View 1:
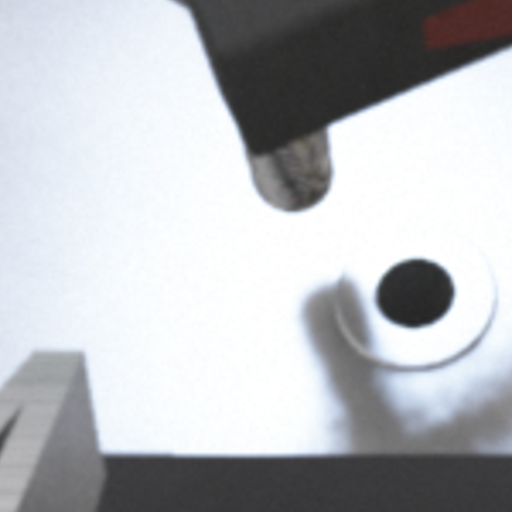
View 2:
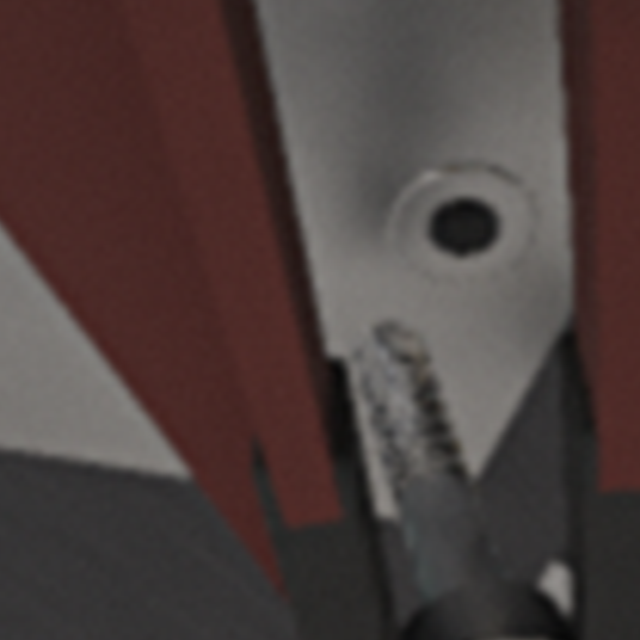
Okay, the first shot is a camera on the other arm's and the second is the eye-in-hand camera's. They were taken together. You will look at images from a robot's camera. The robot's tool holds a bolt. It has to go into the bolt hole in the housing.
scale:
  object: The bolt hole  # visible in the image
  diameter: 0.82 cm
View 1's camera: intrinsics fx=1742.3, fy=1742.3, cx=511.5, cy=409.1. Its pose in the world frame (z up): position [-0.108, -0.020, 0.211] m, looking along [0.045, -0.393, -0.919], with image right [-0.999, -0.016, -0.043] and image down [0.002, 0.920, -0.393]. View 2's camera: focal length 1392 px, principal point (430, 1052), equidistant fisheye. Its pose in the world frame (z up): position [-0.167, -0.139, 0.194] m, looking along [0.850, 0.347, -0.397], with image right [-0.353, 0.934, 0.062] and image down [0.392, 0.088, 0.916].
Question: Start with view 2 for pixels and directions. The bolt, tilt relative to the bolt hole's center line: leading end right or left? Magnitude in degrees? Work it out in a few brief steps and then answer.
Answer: Leading end at (387, 349)
30 mm back along its center line: (447, 534)
If it were straight, that would be at (400, 545)
The difference has a component of 47.6 px right
At about 10.9 px/mm, that's 47.6 / 10.9 = 4.4 mm
Its rear end leans asin(4.4 / 30) = 8° that way, so its leading end points left
Final answer: left, 8°
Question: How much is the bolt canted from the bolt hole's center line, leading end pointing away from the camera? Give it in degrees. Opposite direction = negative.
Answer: 1
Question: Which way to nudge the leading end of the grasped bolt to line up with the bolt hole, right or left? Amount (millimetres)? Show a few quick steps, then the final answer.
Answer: Leading end at (387, 349), bolt hole at (464, 227)
Gap along the axis ≈ 12.4 mm
Pushed straight in, it lands at (382, 285)
Its miss has a component of 87.6 px left
Scale that way ≈ 9.12 px/mm
Offset = 87.6 / 9.12 = 9.6 mm
Final answer: right, 9.6 mm
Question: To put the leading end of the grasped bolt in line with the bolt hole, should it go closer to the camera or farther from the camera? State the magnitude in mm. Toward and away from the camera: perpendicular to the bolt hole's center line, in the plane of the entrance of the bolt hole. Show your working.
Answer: View 2: leading end at (387, 349), bolt hole at (464, 227)
View 1: leading end at (293, 177), bolt hole at (415, 293)
Let g be the gap along the axis, d the offset away from view 2's camera, and s the offset to the right in view 2
s ≈ -9.6 mm
In view 2 it looks 12.1 mm out along the axis: 0.54 g + 0.84 d + 0.05 s = 12.1
In view 1 it looks -8.9 mm across the axis (right is positive): -0.97 d + 0.22 s = -8.9
Solving: g = 12.4 mm, d = 7.0 mm
Final answer: closer, 7.0 mm
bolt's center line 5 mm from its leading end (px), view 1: (288, 154)
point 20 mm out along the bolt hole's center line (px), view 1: (393, 188)
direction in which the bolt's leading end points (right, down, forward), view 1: [-0.03, 0.27, 0.96]
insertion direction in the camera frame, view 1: [0.04, 0.39, 0.92]
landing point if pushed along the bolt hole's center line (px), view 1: (313, 242)
